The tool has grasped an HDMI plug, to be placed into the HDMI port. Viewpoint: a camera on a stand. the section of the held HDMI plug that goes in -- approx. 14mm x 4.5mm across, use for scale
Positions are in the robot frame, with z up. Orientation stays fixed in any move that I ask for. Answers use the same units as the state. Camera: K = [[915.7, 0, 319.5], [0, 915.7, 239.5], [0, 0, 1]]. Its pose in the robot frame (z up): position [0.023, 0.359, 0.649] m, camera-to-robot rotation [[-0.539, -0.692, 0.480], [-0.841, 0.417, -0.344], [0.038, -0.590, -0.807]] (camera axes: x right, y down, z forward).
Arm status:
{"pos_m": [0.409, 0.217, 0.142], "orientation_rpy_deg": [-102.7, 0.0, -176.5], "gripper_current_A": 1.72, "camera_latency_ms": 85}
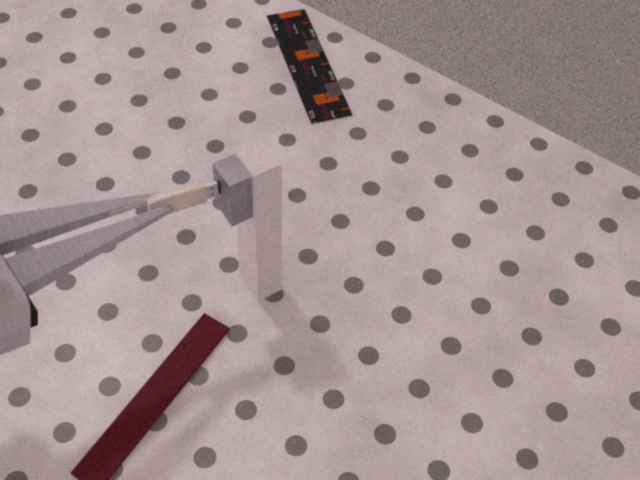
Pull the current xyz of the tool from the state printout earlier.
[0.409, 0.217, 0.142]
